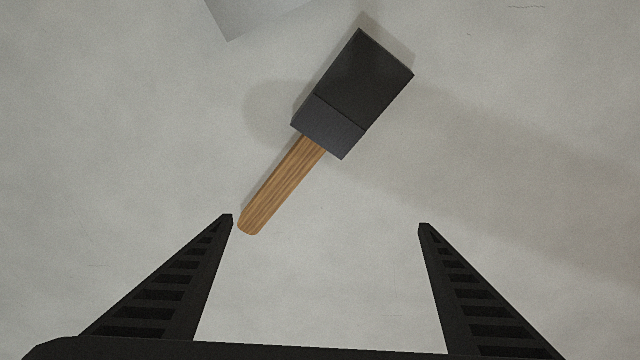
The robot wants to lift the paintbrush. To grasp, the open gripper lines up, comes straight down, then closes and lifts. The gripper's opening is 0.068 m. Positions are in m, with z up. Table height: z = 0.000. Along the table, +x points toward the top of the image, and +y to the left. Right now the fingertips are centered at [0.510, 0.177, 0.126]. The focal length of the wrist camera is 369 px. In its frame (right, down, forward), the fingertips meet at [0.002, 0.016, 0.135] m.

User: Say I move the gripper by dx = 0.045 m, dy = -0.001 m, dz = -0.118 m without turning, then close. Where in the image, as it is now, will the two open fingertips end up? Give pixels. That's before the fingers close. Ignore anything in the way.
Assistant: [274, 35] and [391, 39]

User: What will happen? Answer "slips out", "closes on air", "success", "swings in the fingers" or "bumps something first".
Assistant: slips out

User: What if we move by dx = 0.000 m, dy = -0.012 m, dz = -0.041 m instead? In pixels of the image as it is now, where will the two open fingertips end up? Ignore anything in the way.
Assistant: [280, 166] and [428, 172]

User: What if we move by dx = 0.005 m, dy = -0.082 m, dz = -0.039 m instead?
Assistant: [434, 161] and [590, 168]

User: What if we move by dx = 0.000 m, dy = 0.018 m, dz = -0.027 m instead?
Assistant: [207, 180] and [364, 187]

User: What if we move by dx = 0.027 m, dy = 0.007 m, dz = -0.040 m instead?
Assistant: [230, 109] and [391, 116]

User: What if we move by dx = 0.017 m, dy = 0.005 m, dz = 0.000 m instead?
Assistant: [213, 179] and [410, 188]

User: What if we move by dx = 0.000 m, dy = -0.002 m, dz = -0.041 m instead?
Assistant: [258, 166] and [406, 173]

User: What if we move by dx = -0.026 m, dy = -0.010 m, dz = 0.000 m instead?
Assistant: [265, 271] and [435, 279]

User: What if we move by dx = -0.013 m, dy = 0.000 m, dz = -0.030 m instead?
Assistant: [252, 203] and [401, 209]
